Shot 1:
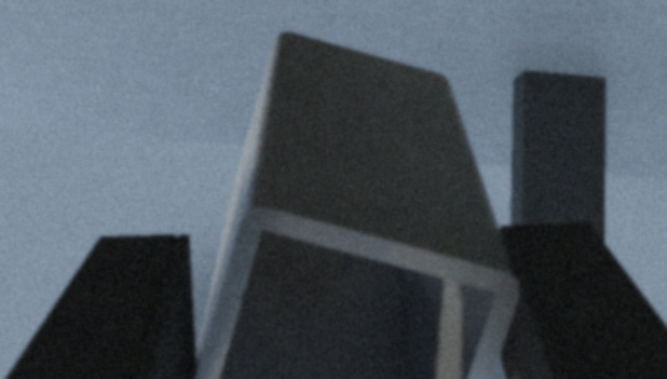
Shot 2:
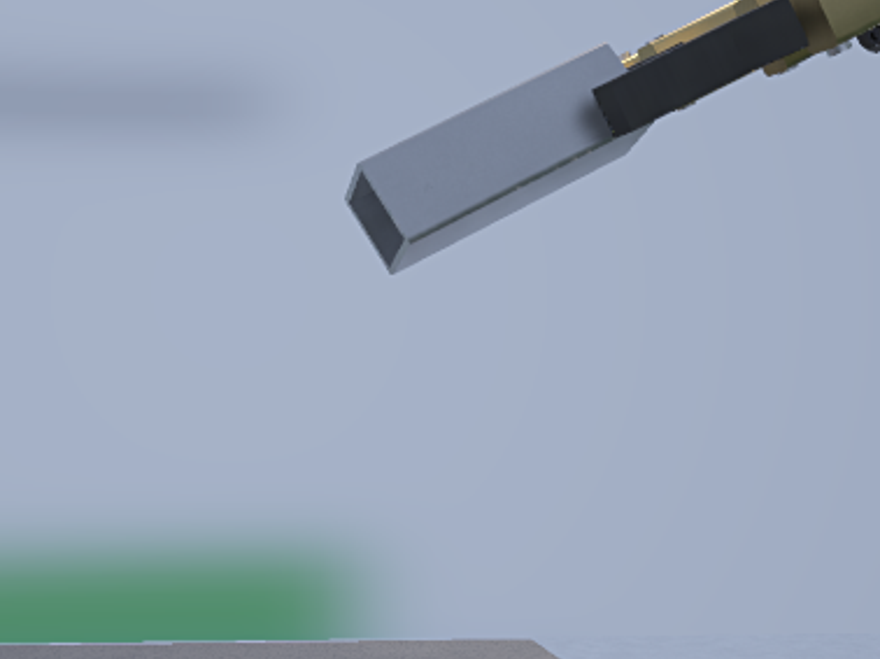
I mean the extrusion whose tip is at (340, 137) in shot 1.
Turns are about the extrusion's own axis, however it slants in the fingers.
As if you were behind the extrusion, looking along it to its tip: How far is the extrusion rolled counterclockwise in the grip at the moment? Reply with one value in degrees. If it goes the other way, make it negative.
-18
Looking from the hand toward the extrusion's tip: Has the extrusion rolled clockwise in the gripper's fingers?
yes
